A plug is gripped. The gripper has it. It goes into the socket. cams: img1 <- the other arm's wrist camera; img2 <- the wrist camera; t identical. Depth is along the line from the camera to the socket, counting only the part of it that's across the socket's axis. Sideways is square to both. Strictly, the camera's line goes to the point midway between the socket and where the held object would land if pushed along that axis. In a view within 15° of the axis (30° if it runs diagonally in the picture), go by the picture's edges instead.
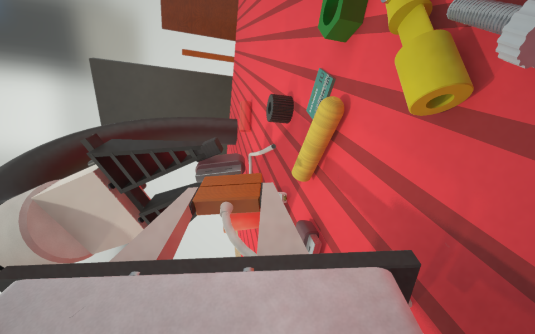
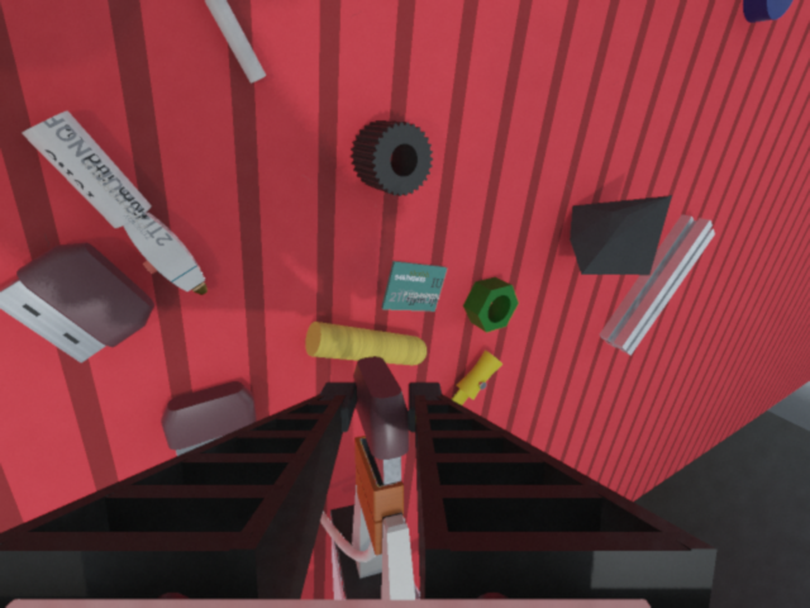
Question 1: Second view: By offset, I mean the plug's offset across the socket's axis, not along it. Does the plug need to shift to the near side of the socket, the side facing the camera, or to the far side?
far
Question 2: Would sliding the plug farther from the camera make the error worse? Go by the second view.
No
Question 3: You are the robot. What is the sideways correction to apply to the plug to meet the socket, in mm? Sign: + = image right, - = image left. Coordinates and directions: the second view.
-1.5 mm
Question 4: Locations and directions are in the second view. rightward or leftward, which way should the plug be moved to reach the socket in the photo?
leftward
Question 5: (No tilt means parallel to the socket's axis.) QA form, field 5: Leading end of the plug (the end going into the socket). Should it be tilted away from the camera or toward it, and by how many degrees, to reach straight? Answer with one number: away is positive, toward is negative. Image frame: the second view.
-6°
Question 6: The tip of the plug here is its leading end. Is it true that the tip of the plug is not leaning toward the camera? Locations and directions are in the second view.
Yes
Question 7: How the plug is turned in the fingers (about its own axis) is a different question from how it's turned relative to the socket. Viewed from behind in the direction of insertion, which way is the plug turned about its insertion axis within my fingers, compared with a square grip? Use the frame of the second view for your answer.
Anticlockwise
